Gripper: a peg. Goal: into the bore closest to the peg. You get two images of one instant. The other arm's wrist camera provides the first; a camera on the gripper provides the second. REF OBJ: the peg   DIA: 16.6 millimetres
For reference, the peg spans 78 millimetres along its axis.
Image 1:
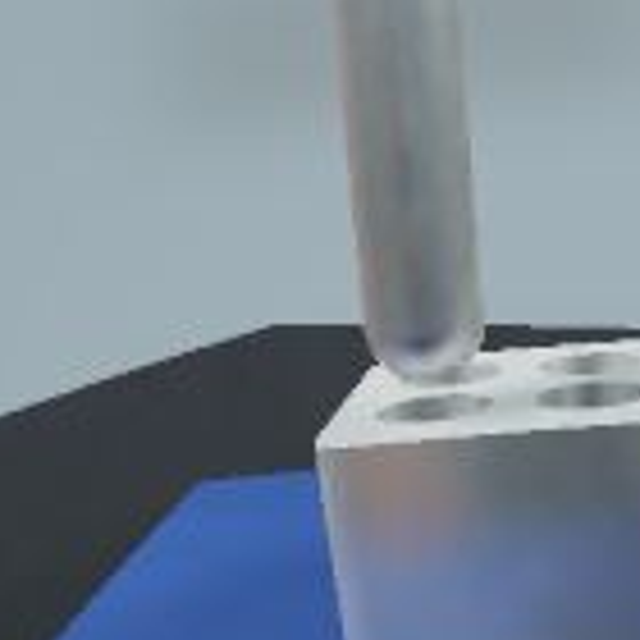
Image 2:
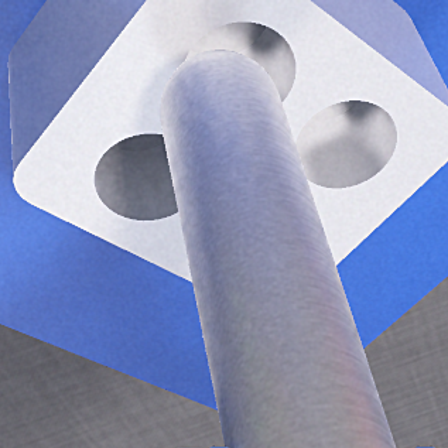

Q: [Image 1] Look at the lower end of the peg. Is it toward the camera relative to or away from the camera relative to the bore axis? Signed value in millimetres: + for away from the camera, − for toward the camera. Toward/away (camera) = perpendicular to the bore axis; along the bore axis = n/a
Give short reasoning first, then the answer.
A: Image 1: leading end at (430, 380), bore at (433, 408)
Image 2: leading end at (212, 80), bore at (239, 74)
Let g be the gap along the axis, d the offset away from image 1's camera, and s the offset to the right in image 1
s ≈ 0.0 mm
In image 1 it looks 3.9 mm out along the axis: 0.98 g + 0.22 d = 3.9
In image 2 it looks -3.9 mm across the axis (right is positive): 0.69 d - 0.72 s = -3.9
Solving: g = 5.2 mm, d = -5.7 mm
Answer: -5.7
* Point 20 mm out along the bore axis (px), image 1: (419, 270)
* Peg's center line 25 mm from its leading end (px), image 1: (412, 200)
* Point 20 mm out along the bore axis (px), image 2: (264, 157)
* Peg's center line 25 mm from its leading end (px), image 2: (241, 192)
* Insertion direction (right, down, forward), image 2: [-0.20, -0.75, 0.63]
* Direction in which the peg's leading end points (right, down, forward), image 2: [-0.20, -0.75, 0.63]
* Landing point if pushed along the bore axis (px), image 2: (206, 59)
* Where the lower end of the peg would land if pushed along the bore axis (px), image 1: (434, 417)
